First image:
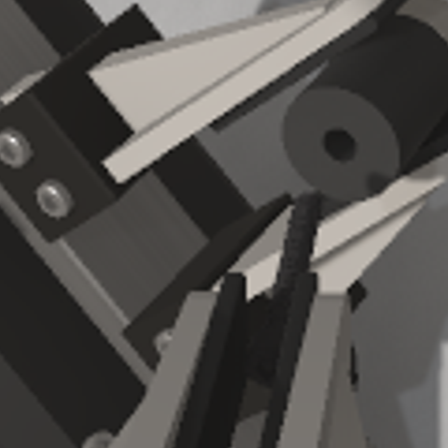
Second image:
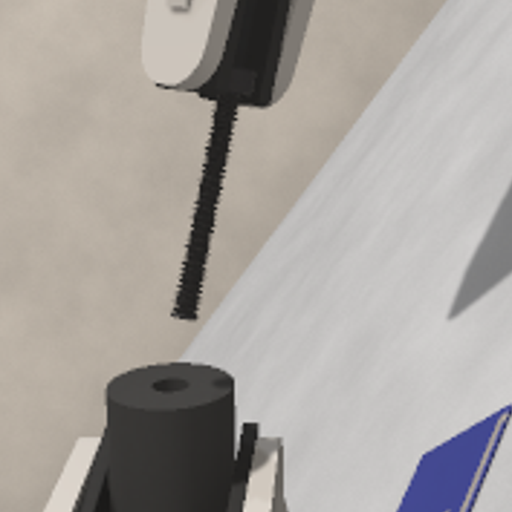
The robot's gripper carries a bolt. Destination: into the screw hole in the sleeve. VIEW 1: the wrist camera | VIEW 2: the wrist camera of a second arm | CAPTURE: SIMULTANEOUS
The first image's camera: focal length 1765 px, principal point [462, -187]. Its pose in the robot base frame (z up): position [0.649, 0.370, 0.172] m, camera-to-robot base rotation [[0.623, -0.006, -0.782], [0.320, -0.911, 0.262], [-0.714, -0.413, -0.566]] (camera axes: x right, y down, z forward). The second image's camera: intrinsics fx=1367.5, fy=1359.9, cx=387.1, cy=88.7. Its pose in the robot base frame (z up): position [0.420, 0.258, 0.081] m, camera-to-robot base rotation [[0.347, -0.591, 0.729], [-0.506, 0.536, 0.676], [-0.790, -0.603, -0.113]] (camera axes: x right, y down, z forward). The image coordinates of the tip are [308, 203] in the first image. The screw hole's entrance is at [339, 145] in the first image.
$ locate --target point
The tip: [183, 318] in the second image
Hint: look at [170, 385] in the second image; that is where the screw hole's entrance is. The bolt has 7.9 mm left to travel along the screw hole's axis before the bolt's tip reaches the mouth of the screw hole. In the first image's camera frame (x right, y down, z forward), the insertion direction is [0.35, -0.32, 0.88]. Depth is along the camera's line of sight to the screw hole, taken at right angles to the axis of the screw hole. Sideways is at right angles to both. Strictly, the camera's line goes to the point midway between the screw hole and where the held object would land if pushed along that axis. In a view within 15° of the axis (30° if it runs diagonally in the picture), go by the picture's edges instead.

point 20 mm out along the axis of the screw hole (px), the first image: [252, 249]
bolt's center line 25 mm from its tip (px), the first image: [273, 356]
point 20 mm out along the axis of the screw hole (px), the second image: [165, 200]
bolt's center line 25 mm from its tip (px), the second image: [231, 82]
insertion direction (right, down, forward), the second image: [0.00, 0.99, 0.16]
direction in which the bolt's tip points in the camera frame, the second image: [-0.19, 0.98, -0.10]
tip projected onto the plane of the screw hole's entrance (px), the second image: [185, 390]
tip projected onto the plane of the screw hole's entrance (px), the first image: [340, 164]
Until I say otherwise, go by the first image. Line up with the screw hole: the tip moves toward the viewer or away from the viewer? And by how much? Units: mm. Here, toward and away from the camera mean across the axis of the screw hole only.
toward, 1.9 mm
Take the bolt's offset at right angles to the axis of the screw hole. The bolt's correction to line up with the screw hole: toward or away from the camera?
Toward
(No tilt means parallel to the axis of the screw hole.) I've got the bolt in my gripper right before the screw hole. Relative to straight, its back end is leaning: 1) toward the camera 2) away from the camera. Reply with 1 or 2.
1
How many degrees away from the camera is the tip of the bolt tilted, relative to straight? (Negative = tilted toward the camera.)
12°
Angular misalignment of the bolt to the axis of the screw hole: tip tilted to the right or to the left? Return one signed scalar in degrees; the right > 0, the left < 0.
-14
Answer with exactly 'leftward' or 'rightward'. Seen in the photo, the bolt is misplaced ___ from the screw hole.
rightward
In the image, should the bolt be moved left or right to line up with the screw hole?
Left
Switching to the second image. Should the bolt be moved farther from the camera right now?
Yes
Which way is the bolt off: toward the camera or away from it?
Toward the camera, 1.8 mm.
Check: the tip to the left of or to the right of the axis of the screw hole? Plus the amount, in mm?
right, 1.5 mm
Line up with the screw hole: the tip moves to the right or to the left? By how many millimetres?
left, 1.5 mm
